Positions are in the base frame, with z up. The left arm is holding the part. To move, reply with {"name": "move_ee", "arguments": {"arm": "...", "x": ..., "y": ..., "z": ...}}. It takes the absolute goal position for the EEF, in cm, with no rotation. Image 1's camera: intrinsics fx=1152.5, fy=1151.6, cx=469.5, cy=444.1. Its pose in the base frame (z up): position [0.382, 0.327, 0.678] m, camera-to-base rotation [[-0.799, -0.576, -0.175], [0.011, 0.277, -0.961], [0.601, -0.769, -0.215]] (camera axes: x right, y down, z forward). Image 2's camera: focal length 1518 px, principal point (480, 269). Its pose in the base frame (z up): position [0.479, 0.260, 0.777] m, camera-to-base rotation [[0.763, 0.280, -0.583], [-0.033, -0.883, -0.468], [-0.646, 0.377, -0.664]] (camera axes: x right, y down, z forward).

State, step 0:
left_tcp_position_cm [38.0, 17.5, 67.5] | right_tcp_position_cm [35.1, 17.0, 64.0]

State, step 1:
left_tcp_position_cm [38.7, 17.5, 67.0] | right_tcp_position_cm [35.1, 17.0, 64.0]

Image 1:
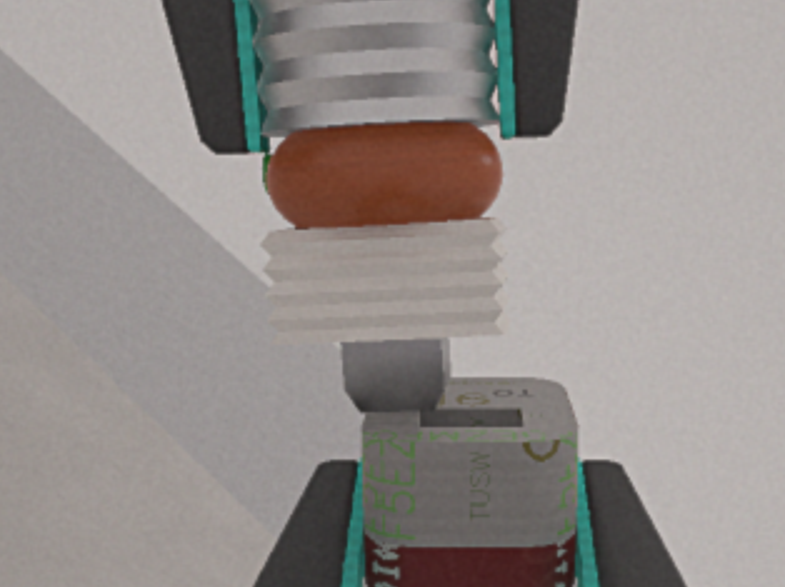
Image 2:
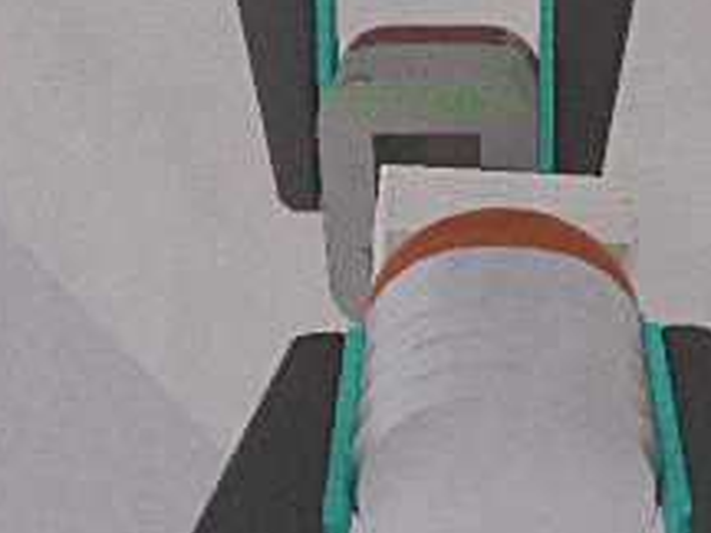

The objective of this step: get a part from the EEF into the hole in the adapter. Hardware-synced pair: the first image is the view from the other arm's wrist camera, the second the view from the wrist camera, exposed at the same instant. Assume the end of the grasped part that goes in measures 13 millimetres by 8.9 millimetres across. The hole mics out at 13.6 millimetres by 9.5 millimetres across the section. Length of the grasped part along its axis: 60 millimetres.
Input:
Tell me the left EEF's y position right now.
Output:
17.5
